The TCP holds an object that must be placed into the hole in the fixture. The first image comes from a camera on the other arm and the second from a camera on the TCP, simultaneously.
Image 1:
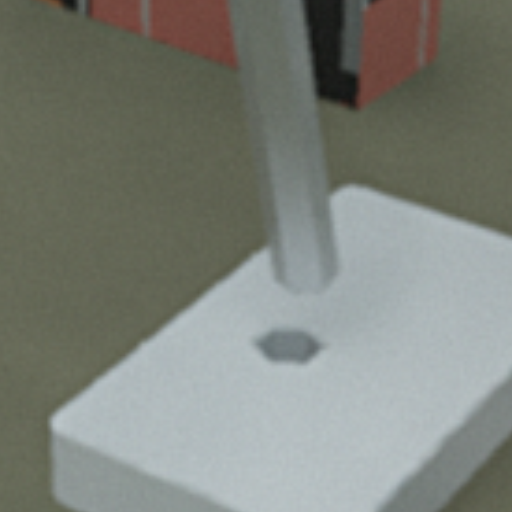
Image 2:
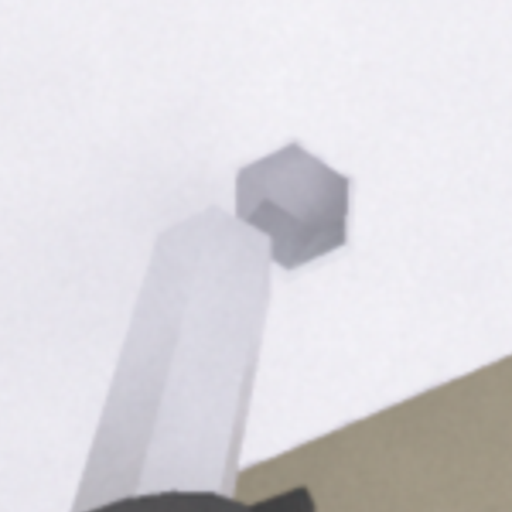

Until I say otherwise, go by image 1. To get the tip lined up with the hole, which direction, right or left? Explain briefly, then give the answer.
Tip at (307, 279), hole at (289, 343)
Gap along the axis ≈ 8.4 mm
Pushed straight in, it lands at (305, 330)
Its miss has a component of 15.4 px right
Scale that way ≈ 7.37 px/mm
Offset = 15.4 / 7.37 = 2.1 mm
=> Left

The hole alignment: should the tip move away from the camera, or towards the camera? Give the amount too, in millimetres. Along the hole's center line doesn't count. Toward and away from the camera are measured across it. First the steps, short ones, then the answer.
Image 1: tip at (307, 279), hole at (289, 343)
Image 2: tip at (215, 263), hole at (289, 209)
Let g be the gap along the axis, d the offset away from image 1's camera, and s the offset to the right in image 1
s ≈ 2.1 mm
In image 1 it looks 8.7 mm out along the axis: 0.82 g + 0.57 d = 8.7
In image 2 it looks 6.0 mm out along the axis: 0.34 g + 0.94 d + 0.09 s = 6.0
Solving: g = 8.4 mm, d = 3.1 mm
=> 3.1 mm towards

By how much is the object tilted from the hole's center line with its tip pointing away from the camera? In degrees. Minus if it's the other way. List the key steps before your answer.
If it were straight, the object would be seen about 57° from end-on
It's seen about 57° from end-on
Its tail end leans 57 - 57 = 0°
=> 0

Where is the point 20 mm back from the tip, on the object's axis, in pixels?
(287, 151)

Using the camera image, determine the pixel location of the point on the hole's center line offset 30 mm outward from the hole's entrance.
(297, 150)

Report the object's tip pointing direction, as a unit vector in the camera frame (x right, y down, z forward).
[0.13, 0.81, 0.57]

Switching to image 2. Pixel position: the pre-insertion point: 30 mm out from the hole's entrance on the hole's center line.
(183, 347)

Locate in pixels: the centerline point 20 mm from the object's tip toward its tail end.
(184, 385)

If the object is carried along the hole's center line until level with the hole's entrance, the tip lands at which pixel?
(242, 229)

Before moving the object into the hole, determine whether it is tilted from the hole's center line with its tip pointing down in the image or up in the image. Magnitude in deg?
4° up

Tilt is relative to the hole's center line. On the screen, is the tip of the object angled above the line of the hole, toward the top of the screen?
Yes
